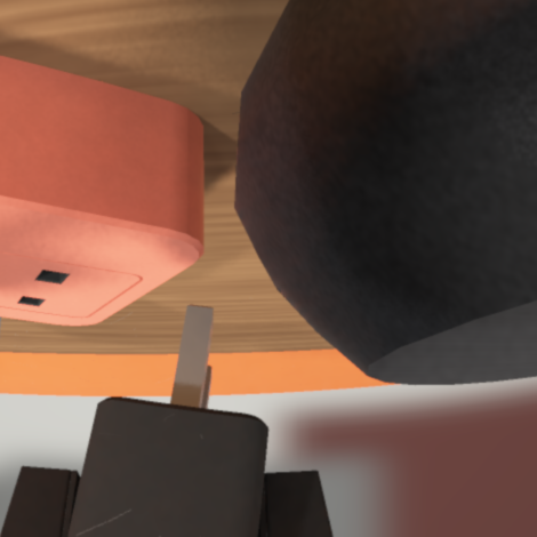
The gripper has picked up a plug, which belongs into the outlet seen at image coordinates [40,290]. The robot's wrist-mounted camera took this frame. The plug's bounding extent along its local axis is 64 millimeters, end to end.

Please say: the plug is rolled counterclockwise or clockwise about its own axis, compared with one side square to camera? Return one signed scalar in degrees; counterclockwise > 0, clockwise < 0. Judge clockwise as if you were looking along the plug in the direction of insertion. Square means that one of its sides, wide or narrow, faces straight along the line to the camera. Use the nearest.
4

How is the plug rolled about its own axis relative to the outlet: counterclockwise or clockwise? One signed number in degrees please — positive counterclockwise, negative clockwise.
30

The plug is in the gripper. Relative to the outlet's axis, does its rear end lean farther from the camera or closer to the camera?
Closer

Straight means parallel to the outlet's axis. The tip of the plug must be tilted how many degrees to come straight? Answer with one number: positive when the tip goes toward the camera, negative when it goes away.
+14°

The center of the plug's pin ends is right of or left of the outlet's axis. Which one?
Right

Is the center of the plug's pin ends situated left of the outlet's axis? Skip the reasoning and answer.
No

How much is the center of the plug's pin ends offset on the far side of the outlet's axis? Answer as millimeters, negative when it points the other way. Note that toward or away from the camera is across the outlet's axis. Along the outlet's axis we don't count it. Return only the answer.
-24

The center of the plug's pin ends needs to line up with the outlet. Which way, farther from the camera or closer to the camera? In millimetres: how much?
24 mm farther

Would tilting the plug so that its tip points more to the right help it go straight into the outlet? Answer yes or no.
no
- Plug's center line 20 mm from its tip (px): (184, 455)
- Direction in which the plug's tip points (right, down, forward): [0.14, -0.79, 0.60]
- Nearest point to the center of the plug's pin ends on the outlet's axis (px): (35, 357)
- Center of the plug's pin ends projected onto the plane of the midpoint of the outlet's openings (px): (201, 262)
